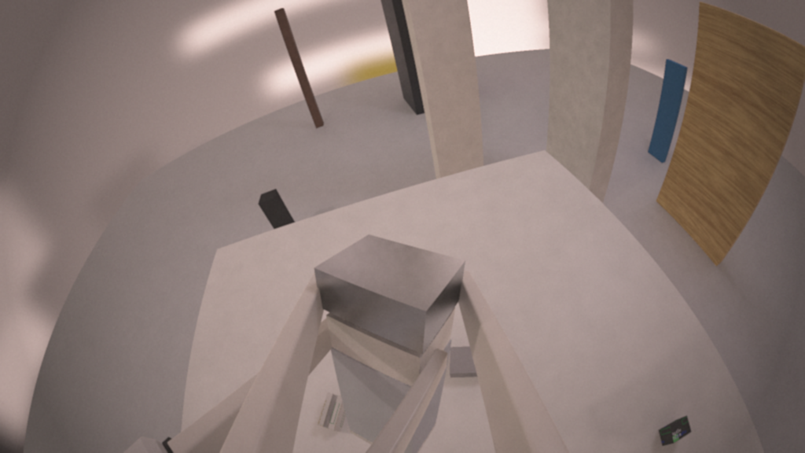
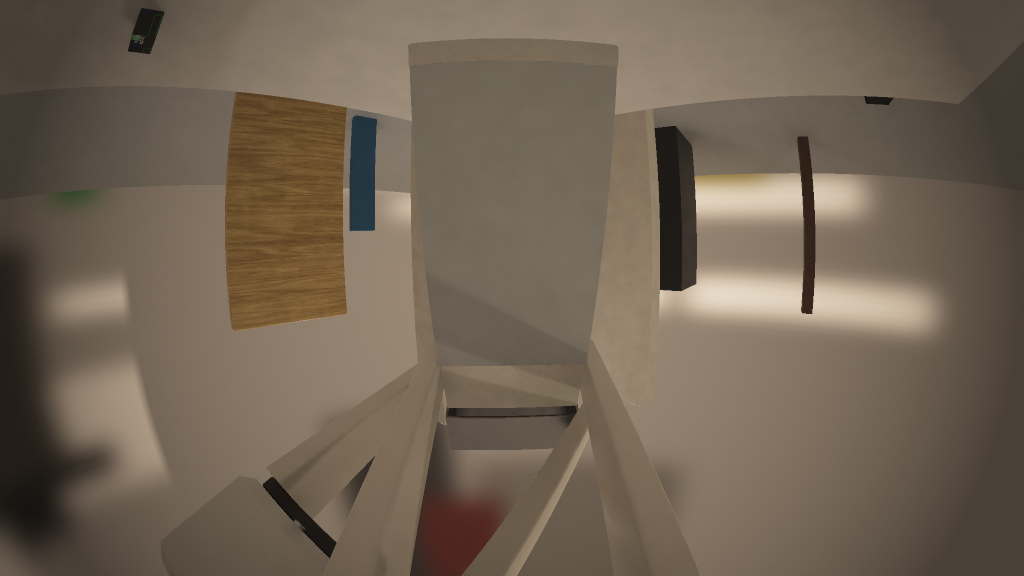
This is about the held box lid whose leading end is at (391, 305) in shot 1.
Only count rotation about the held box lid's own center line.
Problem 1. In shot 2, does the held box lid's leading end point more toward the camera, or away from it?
toward

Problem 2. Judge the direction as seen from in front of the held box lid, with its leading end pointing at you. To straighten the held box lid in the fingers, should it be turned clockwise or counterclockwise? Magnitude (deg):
32 degrees clockwise

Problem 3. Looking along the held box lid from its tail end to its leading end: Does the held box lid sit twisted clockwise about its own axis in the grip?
yes

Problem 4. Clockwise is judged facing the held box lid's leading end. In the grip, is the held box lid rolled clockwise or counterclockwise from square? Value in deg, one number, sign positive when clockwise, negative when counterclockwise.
-32

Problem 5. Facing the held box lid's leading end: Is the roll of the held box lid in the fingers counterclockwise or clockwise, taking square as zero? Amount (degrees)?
32 degrees counterclockwise
